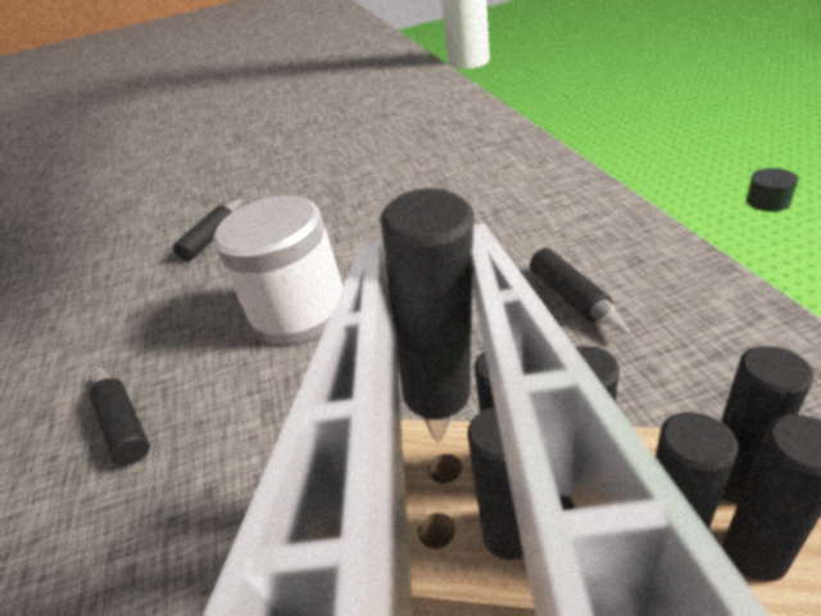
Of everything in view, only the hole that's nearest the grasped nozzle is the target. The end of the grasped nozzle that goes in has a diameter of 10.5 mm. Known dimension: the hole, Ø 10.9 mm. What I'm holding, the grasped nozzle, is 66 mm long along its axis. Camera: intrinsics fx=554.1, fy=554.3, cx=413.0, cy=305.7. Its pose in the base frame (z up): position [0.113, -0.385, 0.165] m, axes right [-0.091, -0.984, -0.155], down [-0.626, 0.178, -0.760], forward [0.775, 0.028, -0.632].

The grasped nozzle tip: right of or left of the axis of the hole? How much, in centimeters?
0.58 cm right
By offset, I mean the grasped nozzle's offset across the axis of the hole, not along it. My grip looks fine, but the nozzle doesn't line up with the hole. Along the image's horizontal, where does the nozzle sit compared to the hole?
To the right of it.
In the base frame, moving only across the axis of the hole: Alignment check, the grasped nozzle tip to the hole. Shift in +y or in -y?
+y
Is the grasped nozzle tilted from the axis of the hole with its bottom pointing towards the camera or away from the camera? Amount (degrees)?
7° away
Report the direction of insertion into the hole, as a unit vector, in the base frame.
[0.00, 0.00, -1.00]
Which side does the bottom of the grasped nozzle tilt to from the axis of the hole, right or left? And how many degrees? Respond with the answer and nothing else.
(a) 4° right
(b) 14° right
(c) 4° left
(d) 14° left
c
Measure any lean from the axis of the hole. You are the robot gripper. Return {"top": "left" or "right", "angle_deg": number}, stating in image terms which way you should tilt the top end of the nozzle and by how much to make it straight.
{"top": "left", "angle_deg": 4}
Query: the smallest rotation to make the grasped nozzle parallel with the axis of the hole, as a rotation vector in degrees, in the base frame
[-5, 6, 0]
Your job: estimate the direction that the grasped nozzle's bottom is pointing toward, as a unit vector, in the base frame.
[0.11, 0.09, -0.99]
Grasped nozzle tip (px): (438, 438)
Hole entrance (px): (436, 530)
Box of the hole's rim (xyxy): [417, 512, 455, 549]
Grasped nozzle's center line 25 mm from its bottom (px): (435, 374)
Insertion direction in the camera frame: [0.16, 0.76, 0.63]
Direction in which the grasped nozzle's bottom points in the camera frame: [0.06, 0.70, 0.71]
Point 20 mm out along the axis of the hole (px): (426, 491)
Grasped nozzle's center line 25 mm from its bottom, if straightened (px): (423, 365)
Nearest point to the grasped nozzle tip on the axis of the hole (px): (414, 443)
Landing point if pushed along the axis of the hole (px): (456, 526)
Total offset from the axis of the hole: 0.58 cm
